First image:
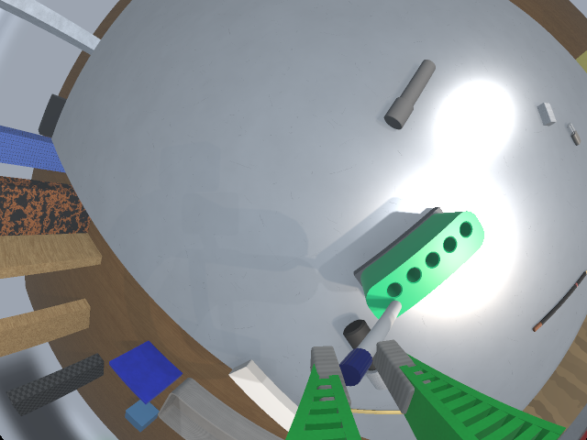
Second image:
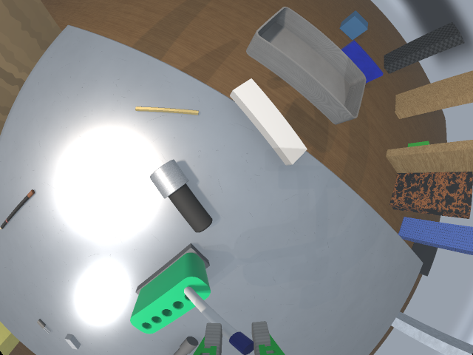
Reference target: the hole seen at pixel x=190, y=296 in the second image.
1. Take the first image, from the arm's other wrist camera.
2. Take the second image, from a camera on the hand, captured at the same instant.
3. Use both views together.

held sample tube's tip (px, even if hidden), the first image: (395, 305)
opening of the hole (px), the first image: (394, 290)
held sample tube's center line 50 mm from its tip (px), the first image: (373, 340)
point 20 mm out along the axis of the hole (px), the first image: (401, 300)
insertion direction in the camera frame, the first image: [0.21, 0.01, 0.98]
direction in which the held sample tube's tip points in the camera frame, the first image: [0.59, 0.02, 0.81]
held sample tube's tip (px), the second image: (187, 290)
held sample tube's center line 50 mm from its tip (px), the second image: (219, 323)
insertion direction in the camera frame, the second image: [-0.26, 0.01, 0.97]
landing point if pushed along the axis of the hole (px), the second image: (187, 288)
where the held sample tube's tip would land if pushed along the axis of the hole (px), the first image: (394, 304)

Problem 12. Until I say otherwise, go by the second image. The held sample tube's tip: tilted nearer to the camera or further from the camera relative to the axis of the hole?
further

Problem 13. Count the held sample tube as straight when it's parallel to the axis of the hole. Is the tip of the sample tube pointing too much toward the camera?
No

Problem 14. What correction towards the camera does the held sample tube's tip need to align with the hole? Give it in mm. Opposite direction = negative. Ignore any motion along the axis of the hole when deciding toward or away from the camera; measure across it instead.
-9.7

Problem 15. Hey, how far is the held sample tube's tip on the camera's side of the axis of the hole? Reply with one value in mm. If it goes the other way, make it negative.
9.7

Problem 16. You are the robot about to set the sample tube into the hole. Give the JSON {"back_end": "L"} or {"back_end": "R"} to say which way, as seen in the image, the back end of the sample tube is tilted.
{"back_end": "R"}

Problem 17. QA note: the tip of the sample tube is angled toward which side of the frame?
Left
